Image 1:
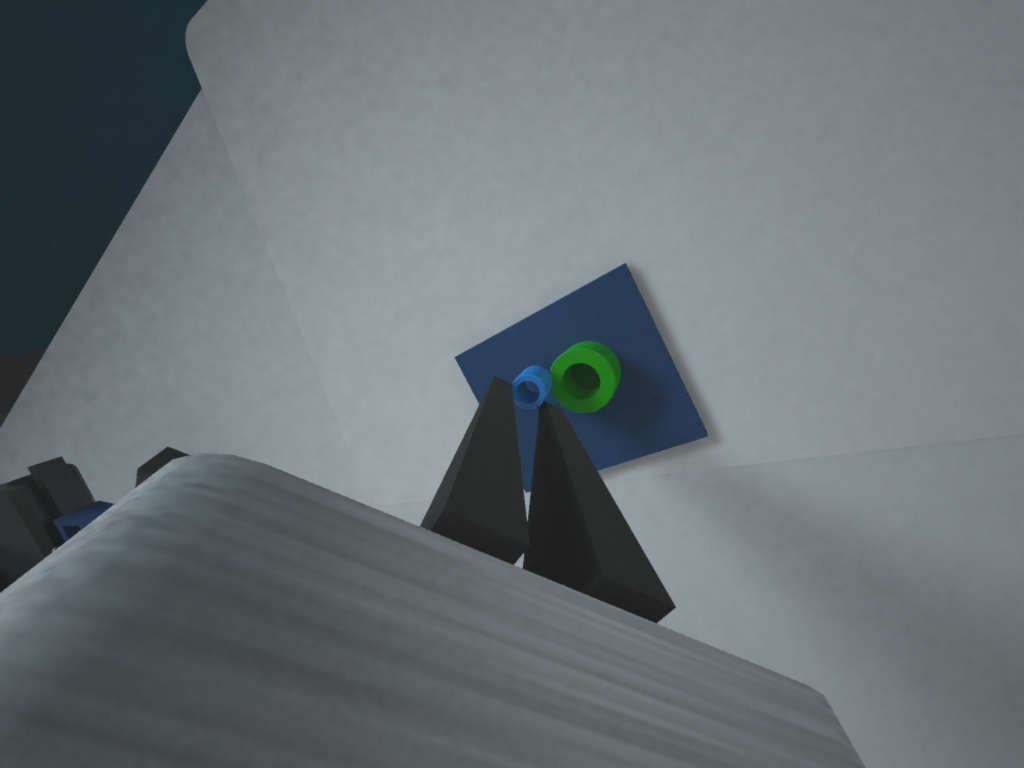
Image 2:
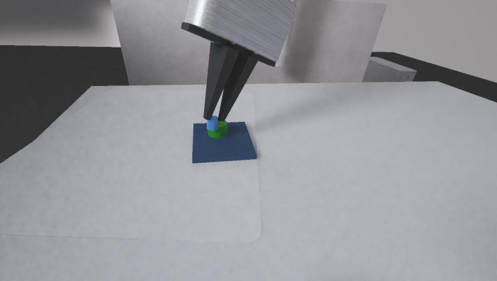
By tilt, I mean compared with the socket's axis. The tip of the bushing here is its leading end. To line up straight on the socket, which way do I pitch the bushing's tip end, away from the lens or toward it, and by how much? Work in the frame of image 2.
Away from the lens, 8°
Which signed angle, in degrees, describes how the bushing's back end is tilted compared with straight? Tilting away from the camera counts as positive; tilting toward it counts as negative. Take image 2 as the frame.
+8°
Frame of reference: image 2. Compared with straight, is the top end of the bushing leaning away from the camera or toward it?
Away
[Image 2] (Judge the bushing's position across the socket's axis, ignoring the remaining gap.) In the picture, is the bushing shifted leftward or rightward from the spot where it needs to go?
It's shifted leftward.
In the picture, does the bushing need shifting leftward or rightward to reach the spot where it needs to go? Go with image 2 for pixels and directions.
It needs shifting rightward.
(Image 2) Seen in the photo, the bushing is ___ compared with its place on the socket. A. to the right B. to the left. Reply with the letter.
B
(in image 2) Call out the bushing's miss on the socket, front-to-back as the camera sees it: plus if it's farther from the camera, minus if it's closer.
-16.7 mm
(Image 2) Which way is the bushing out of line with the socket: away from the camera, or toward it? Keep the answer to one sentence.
It is out of line toward the camera.
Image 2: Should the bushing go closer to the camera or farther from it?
Farther
